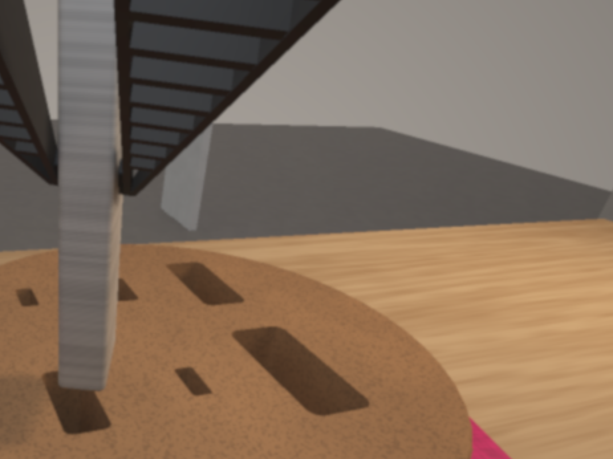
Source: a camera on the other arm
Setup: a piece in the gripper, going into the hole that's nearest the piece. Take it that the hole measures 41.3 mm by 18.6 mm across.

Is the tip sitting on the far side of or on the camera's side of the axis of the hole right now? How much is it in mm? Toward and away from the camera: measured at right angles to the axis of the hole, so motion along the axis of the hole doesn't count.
far side, 0.9 mm
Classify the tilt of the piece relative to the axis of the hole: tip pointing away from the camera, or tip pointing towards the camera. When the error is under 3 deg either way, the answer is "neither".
neither
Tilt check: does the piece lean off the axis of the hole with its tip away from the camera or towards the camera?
towards
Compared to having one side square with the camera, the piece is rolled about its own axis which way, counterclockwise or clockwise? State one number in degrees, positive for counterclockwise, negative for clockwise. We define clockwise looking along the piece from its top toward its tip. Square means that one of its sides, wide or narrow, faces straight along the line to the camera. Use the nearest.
-7
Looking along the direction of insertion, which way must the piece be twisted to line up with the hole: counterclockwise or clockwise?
counterclockwise
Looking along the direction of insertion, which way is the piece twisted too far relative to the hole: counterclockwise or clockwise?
clockwise
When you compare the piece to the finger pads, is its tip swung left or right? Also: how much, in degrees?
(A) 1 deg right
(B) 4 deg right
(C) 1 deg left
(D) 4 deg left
B
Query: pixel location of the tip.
(88, 363)
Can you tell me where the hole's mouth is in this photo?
(74, 398)
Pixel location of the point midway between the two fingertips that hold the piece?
(93, 183)
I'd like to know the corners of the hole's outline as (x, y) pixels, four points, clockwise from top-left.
(39, 373), (81, 367), (113, 427), (65, 436)
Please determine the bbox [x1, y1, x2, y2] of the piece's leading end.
[61, 338, 112, 391]
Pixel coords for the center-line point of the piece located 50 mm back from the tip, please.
(92, 238)
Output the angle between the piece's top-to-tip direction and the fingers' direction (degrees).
57 deg
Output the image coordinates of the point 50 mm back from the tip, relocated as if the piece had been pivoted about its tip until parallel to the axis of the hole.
(96, 240)
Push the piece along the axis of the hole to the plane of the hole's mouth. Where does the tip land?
(86, 398)
